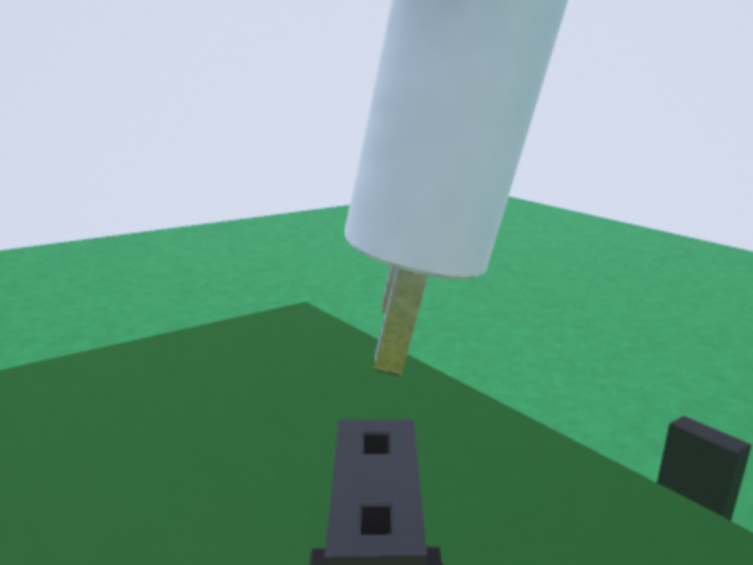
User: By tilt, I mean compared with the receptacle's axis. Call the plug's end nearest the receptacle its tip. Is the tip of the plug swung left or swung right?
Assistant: It's swung left.
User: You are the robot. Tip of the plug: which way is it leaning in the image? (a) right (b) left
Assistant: b
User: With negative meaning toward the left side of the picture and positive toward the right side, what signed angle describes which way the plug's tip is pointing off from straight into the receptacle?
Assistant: -12°
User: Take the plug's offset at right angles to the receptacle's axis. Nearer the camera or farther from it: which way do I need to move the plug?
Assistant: Nearer the camera.
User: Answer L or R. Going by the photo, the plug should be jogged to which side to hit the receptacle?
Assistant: L
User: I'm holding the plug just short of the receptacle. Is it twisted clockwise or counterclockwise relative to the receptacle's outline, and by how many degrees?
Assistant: Clockwise, 3 degrees.
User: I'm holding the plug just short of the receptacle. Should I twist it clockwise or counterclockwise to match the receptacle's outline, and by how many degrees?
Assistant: Counterclockwise, 3 degrees.
